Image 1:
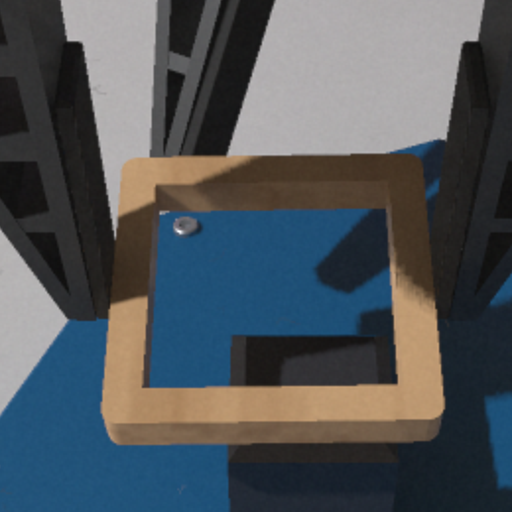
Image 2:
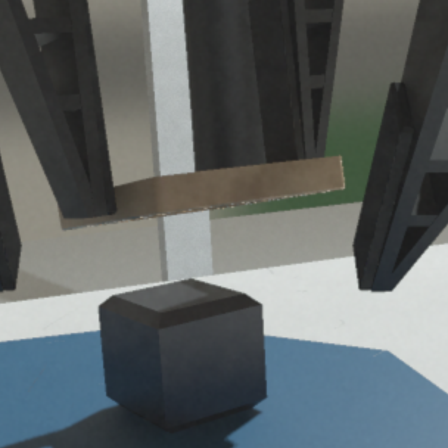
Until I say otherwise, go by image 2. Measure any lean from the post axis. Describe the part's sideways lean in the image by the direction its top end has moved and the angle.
Left, 4°
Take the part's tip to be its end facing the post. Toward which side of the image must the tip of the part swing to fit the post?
Left
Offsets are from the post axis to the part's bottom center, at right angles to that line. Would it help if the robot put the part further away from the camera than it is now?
No
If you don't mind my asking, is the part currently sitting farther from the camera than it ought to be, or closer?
farther
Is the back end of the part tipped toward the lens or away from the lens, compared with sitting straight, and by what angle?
Away from the lens, 9°
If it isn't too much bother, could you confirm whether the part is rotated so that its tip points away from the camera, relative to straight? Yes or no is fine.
No
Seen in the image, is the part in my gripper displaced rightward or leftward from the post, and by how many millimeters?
Rightward, 4.5 mm
